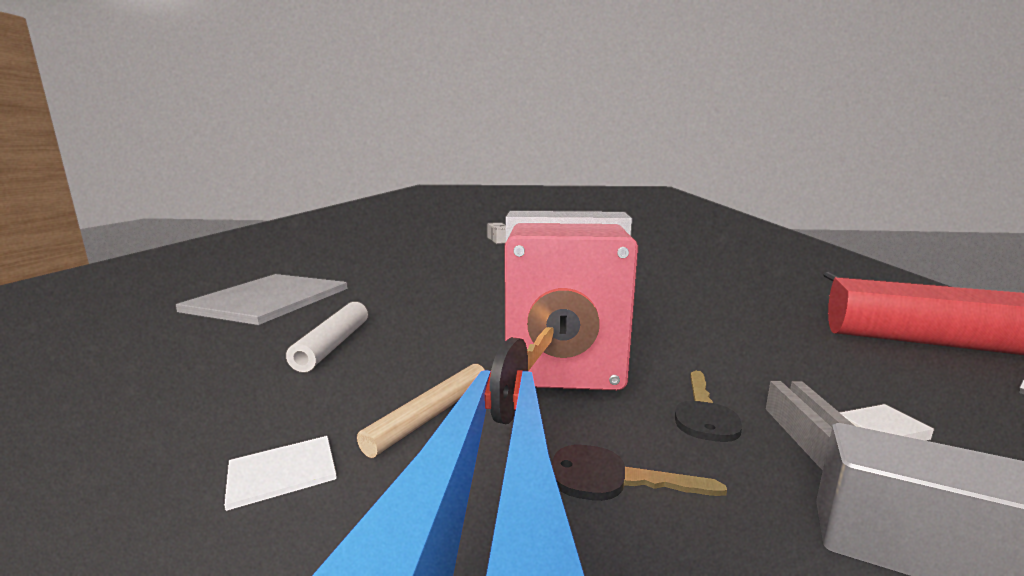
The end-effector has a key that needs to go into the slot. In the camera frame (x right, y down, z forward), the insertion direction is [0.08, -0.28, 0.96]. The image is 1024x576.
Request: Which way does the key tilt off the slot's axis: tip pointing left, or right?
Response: right
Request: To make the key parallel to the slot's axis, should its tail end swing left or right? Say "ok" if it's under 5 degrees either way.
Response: right
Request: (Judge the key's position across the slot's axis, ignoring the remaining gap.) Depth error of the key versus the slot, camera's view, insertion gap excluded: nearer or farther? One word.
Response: farther
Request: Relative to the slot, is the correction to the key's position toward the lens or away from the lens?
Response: Toward the lens
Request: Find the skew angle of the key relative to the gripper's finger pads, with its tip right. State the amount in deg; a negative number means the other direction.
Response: 16.4
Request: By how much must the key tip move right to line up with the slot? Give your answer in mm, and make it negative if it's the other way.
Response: 4.8
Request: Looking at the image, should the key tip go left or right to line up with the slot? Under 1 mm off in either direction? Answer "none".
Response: right
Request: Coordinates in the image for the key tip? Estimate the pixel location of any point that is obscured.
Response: [550, 330]
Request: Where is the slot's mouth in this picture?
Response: [563, 324]
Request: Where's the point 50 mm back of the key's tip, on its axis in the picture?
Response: [501, 389]
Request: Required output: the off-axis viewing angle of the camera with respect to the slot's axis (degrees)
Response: 20.8 degrees
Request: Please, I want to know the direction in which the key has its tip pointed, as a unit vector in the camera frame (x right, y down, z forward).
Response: [0.36, -0.27, 0.89]
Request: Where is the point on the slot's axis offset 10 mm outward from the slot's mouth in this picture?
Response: [563, 334]
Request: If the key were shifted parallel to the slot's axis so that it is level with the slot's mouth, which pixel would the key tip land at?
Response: [550, 328]
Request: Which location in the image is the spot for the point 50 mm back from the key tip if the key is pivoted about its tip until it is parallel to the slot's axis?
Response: [550, 394]
